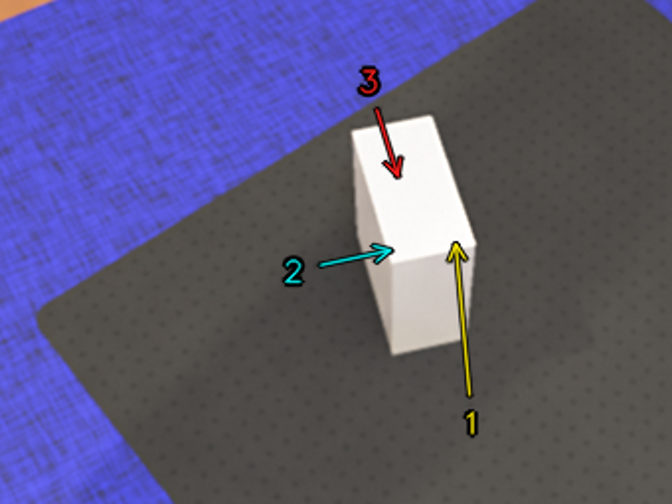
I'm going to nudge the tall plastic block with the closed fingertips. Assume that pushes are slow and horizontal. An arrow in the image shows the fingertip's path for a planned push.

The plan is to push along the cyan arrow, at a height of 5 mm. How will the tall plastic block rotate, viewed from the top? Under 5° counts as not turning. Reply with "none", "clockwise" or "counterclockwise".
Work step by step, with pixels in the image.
The push goes from (320, 265) to (390, 250).
In the image, it goes mostly right.
The center of mass is at (411, 238). Projected to the push's height, it's at (410, 279).
The push's line passes above the center of mass.
Pushing right, above the center of mass, turns it clockwise.
Answer: clockwise
